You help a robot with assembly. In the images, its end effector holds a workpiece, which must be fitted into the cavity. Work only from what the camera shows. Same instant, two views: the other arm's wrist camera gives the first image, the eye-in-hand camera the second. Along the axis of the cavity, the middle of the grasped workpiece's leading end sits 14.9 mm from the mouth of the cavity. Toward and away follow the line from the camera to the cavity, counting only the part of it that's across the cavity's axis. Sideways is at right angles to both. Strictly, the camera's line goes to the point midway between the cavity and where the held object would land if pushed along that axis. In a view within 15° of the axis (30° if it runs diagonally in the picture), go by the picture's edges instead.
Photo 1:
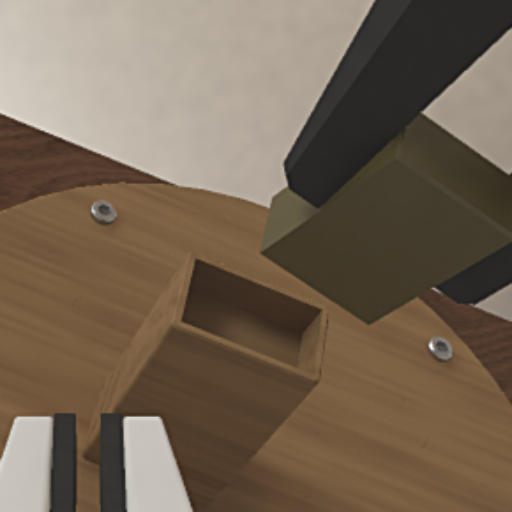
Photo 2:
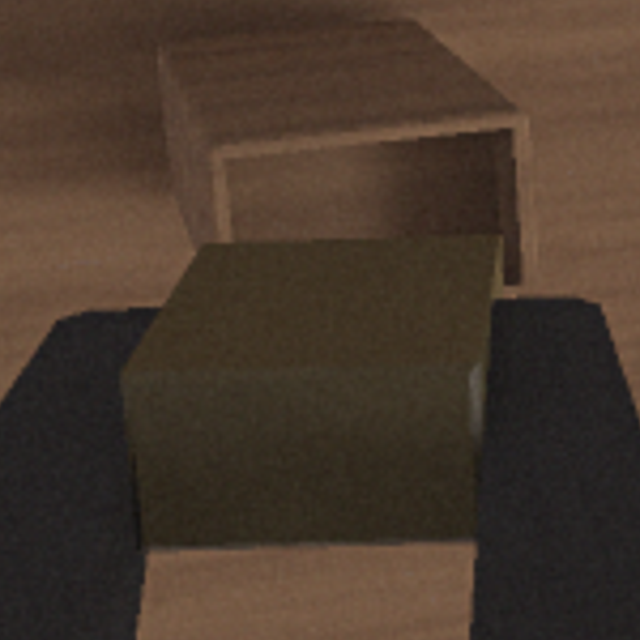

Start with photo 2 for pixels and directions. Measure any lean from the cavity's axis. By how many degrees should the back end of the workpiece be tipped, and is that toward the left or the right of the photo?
14.7°, toward the right.
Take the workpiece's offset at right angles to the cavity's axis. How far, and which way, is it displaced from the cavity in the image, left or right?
4.0 mm left
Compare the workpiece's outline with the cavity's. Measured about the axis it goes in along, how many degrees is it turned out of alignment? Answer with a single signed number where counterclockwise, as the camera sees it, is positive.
-1.5 degrees
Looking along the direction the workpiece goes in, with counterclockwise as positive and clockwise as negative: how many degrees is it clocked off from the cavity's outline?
-1.5°
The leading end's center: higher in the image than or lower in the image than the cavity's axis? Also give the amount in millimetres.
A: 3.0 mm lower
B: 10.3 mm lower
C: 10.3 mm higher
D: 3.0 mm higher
A
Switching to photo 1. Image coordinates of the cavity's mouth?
(253, 315)
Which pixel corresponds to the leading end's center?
(317, 262)
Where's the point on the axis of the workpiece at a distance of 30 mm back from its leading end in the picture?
(453, 172)
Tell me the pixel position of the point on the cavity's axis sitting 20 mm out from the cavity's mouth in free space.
(304, 248)
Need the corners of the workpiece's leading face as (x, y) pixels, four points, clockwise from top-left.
(272, 203), (371, 270), (364, 322), (260, 254)
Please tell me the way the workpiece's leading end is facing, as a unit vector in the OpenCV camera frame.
[-0.52, 0.52, 0.67]
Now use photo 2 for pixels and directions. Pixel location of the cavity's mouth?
(377, 222)
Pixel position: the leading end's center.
(357, 313)
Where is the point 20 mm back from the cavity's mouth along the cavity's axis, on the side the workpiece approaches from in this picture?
(423, 287)
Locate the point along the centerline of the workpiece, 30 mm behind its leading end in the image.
(308, 454)
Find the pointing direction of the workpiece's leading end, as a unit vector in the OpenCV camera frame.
[-0.02, -0.29, 0.96]
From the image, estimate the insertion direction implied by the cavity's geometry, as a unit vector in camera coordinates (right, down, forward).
[-0.27, -0.27, 0.92]
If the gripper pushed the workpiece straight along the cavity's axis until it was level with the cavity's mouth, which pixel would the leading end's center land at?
(328, 263)
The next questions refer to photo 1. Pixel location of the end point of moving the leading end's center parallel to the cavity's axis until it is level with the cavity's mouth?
(279, 311)
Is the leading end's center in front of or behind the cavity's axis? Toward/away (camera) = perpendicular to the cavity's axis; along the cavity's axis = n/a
Behind
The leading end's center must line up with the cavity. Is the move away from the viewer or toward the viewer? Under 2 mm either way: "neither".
Toward
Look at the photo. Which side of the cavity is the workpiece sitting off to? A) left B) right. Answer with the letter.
B
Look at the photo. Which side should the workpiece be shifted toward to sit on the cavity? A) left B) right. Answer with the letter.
A
